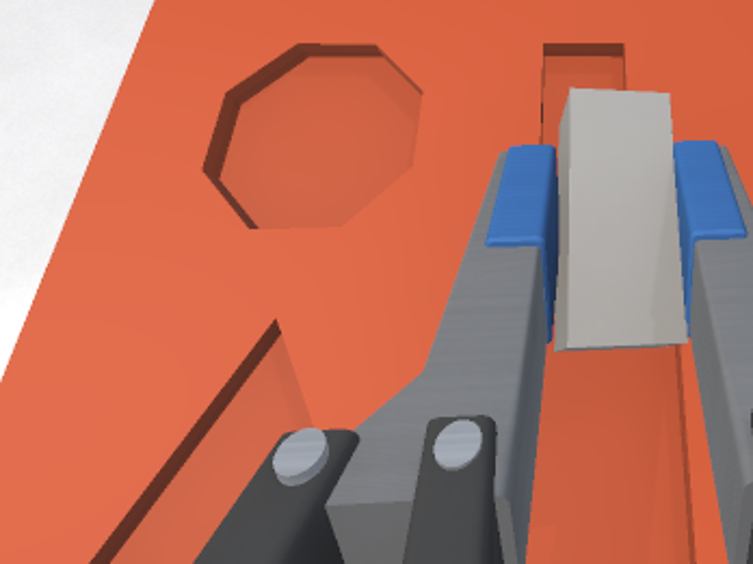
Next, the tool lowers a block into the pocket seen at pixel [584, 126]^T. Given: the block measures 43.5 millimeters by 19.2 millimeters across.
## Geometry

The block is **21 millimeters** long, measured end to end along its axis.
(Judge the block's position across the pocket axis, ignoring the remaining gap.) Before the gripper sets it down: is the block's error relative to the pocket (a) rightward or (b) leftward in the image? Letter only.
a

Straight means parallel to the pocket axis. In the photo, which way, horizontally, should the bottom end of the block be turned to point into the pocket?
Right

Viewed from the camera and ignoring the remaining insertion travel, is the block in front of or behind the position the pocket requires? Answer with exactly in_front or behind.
in_front

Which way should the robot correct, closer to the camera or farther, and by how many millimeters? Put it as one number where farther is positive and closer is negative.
+25.7 mm

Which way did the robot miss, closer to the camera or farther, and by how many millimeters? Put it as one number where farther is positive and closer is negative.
-25.7 mm
